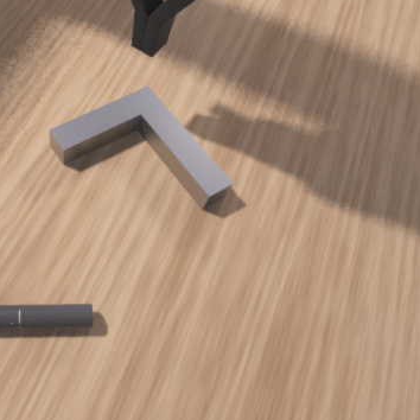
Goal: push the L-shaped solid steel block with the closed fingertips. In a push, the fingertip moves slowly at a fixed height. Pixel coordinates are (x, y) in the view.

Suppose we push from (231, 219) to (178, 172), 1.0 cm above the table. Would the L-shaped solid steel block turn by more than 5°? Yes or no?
No
